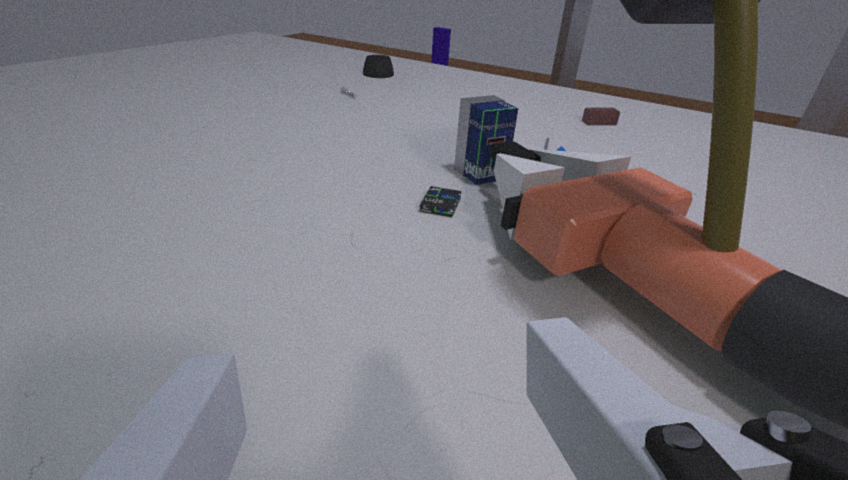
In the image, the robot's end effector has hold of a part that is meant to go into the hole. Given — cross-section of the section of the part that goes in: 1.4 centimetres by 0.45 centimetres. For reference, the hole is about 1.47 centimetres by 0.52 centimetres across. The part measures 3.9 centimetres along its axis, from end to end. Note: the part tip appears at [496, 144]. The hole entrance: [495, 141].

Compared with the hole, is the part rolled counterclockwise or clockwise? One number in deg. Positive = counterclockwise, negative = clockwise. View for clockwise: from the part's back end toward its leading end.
-0.8
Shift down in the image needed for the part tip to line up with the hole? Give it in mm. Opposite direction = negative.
-2
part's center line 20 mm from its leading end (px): [510, 154]
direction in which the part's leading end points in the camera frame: [-0.40, -0.50, 0.77]
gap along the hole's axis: 2 mm
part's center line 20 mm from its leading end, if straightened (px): [512, 154]
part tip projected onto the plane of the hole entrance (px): [494, 143]
